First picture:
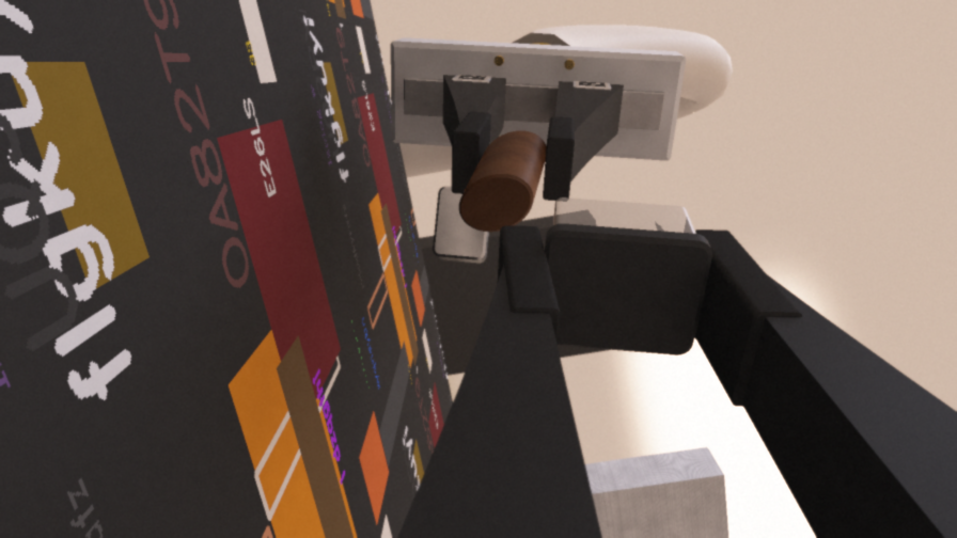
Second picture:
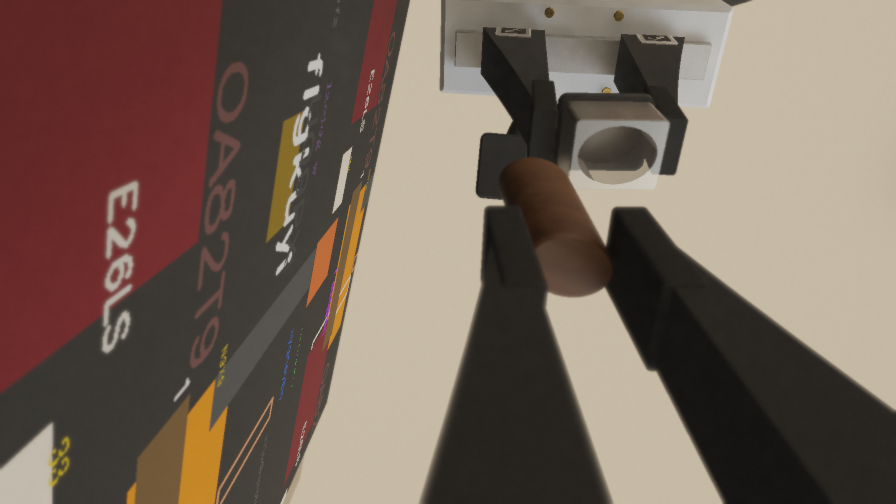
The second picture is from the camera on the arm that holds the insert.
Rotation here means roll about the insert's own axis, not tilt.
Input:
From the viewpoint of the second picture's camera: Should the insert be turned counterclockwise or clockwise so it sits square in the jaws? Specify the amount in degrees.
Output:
30.3 degrees counterclockwise

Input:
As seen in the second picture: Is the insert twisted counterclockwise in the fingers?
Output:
no
